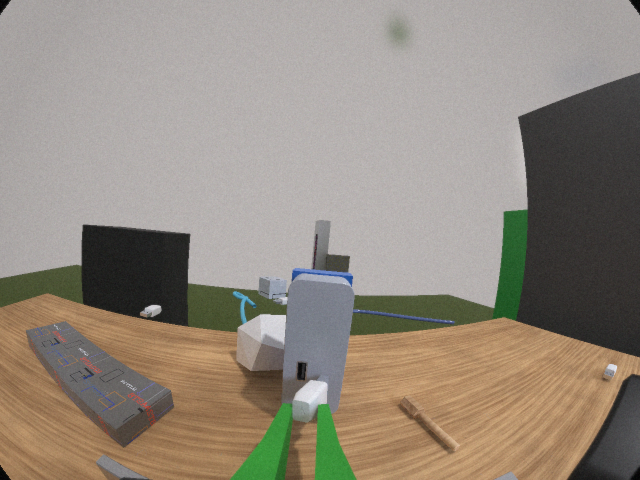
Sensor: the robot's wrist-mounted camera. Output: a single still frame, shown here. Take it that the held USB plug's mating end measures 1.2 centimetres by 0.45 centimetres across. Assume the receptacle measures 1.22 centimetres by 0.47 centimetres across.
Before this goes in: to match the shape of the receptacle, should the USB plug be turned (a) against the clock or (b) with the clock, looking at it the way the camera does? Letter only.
b
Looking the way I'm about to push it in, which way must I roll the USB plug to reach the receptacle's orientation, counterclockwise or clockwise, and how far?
Clockwise, 6°.
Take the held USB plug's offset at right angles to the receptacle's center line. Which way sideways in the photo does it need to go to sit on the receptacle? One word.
left
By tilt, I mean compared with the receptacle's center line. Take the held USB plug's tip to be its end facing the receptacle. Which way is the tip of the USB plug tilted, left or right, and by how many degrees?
Right, 18 degrees
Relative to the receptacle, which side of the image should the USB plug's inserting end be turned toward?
Left
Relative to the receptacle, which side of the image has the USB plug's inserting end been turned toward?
Right
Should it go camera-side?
Yes.
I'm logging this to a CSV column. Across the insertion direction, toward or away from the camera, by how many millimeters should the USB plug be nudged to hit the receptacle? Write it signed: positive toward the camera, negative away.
6
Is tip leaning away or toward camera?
away
